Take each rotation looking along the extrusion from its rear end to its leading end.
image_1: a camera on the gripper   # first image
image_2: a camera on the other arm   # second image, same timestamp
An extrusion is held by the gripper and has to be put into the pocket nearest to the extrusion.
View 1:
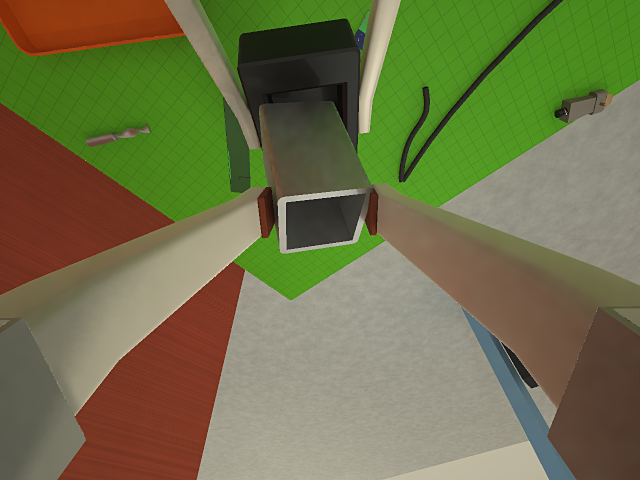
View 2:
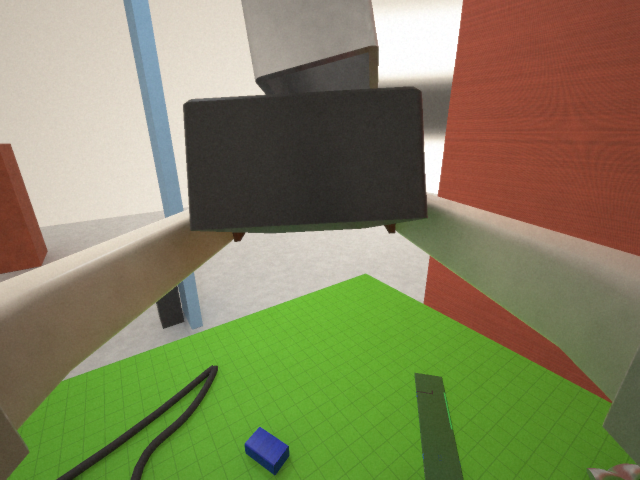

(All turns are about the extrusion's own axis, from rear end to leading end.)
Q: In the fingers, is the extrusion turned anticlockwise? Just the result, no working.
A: No
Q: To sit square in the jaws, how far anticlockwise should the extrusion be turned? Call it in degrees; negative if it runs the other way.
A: 7
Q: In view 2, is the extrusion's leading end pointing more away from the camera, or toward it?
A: Toward
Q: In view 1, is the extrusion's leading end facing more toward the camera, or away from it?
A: Away
